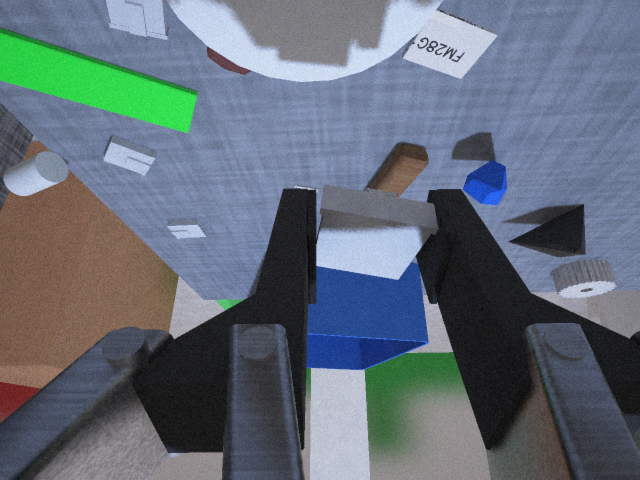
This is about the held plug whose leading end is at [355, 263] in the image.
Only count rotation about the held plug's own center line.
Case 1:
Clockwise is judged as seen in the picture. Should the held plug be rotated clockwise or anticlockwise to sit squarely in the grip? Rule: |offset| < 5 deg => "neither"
anticlockwise
